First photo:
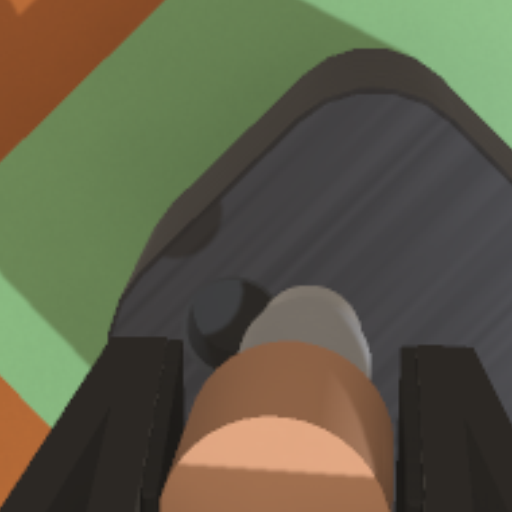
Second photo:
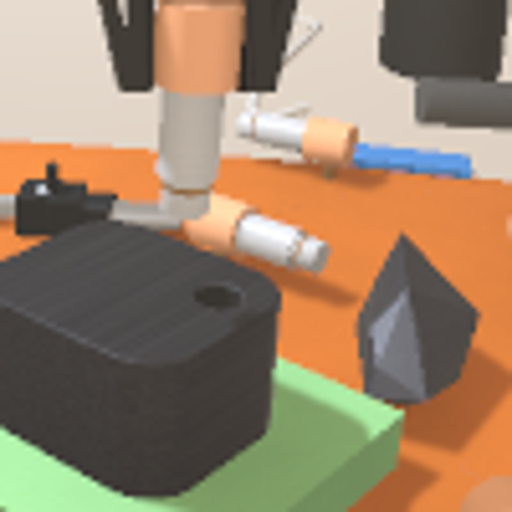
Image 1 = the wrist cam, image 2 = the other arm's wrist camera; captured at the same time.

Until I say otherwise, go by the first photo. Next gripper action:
Move the gripped object 8 mm left and 7 mm farther from the camera. Then slide it straight in.
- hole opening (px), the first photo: (233, 328)
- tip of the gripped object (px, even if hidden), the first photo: (309, 335)
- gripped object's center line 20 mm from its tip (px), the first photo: (295, 414)
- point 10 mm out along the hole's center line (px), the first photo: (226, 357)
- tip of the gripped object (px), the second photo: (184, 210)
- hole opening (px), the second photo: (219, 295)
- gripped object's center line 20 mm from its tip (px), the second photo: (192, 114)
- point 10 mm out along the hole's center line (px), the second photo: (221, 253)
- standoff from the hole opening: 23 mm
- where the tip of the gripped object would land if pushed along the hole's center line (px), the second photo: (180, 310)
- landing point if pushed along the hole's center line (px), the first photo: (314, 271)
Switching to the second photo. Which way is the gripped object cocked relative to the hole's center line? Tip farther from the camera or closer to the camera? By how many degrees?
2° closer
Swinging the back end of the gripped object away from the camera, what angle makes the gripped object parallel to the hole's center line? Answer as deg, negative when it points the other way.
-2
